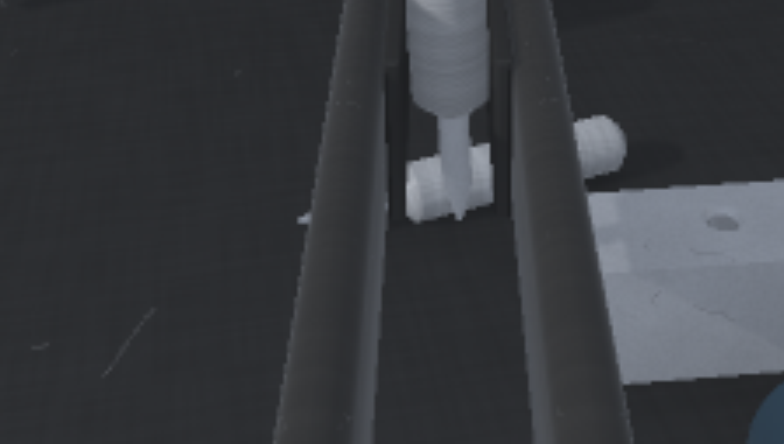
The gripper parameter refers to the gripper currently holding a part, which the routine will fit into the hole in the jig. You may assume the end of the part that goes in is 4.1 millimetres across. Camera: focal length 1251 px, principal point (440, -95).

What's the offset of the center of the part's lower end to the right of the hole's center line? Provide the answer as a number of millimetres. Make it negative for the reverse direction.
-37
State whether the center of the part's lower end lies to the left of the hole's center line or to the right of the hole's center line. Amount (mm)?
37 mm left
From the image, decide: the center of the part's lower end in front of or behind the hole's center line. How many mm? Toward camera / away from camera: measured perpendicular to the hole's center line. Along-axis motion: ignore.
17 mm in front
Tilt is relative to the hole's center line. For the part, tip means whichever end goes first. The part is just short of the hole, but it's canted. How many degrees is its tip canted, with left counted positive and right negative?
-2°
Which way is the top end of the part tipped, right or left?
It's tipped left.
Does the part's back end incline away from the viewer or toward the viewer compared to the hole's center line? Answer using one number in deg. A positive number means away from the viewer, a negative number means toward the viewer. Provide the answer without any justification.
-2
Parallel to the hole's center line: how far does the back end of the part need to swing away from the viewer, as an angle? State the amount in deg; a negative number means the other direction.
+2
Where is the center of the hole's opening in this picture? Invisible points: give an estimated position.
(723, 218)
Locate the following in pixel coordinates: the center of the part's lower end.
(459, 219)
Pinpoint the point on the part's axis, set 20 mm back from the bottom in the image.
(451, 96)
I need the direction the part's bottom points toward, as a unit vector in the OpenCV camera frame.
[0.06, 0.92, 0.40]
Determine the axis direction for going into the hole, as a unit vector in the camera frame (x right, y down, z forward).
[0.01, 0.93, 0.37]
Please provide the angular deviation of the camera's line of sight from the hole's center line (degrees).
55
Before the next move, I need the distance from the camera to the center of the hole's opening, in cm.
19.7 cm
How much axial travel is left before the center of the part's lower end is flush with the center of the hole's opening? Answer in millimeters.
9 mm
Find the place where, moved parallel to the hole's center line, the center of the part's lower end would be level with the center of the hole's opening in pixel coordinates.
(460, 271)
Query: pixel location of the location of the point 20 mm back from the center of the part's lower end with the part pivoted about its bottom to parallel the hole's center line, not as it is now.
(458, 93)
